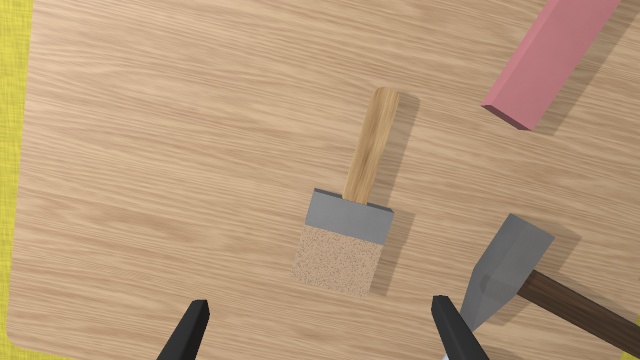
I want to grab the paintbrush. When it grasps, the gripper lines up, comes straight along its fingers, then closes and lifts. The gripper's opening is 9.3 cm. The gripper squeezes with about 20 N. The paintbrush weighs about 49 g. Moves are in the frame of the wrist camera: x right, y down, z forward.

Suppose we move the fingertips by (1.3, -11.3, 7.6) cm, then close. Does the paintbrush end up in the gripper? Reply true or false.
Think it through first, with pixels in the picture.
Open fingertips: (266, 84) and (413, 82)
Their height above the table: 3.1 cm
Way in: clear.
Between the pads: nothing. They close 6.9 cm to the side of it.
Answer: false

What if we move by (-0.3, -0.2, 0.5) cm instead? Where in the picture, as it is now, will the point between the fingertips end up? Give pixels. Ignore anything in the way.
(312, 295)

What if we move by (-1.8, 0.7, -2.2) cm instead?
(270, 346)

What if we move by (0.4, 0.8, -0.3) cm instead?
(330, 327)

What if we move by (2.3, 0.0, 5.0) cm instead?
(361, 273)

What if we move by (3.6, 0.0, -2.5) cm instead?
(426, 331)

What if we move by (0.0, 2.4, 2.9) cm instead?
(320, 331)

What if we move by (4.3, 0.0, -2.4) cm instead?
(443, 329)
